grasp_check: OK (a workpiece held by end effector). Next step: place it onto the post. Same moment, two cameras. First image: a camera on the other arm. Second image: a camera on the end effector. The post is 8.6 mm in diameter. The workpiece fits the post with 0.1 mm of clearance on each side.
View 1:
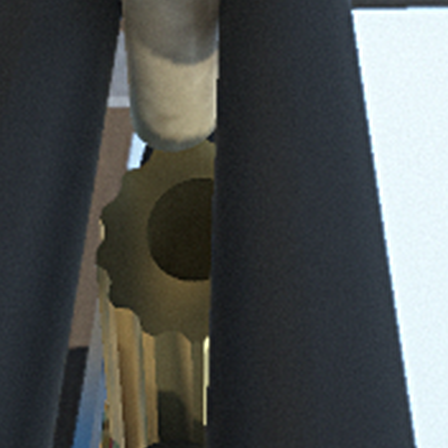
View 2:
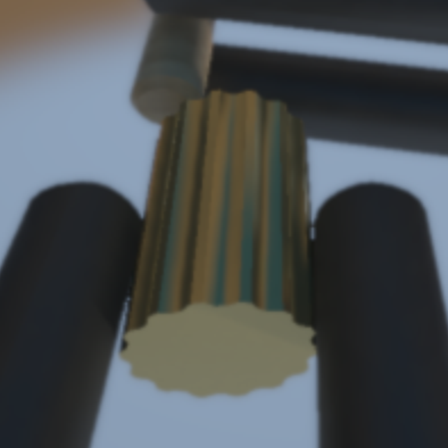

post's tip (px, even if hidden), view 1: [176, 117]
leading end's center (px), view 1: [197, 226]
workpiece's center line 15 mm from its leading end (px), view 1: [200, 340]
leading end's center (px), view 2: [232, 142]
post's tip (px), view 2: [164, 107]
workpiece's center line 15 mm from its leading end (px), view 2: [225, 265]
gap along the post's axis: 3.0 mm
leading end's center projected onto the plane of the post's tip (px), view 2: [234, 122]
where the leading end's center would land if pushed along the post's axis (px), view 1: [197, 202]
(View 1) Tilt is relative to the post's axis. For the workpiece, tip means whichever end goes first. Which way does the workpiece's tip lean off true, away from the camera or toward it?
Away
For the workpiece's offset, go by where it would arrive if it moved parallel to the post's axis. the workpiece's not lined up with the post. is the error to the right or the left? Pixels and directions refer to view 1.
to the right
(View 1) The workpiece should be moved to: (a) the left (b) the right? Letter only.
a
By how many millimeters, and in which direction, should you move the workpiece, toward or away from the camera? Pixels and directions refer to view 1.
8.4 mm away from the camera
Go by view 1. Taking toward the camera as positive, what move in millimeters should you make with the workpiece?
-8.4 mm
